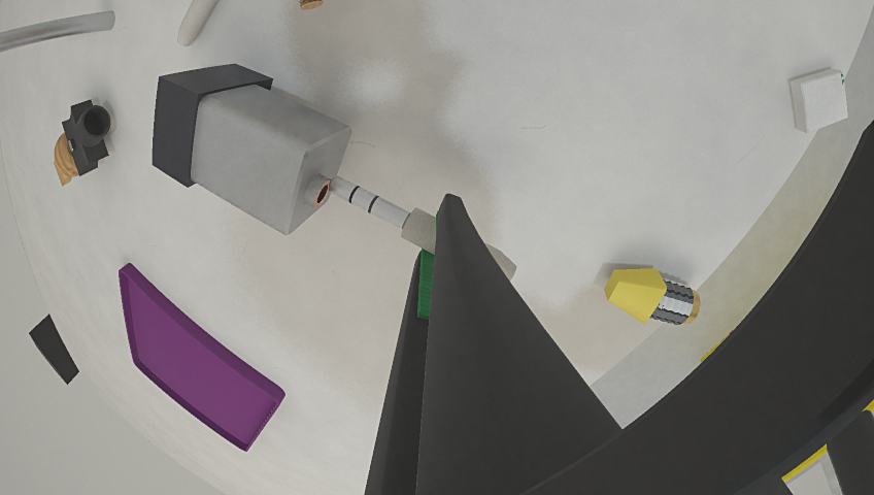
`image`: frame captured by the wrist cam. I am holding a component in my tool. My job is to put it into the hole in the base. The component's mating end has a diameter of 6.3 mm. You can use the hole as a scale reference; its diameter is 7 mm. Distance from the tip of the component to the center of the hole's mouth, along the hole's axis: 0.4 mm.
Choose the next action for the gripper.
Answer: Tilt the component's rear end 7° away from the camera, pivoting on its leading end. Move the component 5 mm down in the image and 3 mm towards the camera. Then slide it straight in.
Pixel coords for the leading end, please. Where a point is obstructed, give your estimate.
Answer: (332, 183)
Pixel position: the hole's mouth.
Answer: (322, 193)
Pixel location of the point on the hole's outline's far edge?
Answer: (325, 195)
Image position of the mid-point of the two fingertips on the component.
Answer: (437, 231)
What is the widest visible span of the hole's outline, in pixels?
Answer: 21
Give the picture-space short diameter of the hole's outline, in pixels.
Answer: 6
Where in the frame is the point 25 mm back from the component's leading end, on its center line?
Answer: (395, 215)
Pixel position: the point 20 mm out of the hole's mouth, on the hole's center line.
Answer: (374, 221)
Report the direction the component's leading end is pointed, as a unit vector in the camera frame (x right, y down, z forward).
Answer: [-0.89, -0.46, 0.05]
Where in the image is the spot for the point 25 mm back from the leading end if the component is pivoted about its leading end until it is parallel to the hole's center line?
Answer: (396, 216)
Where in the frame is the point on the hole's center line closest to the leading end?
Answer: (323, 194)
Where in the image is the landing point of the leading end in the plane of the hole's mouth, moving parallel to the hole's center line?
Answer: (331, 182)
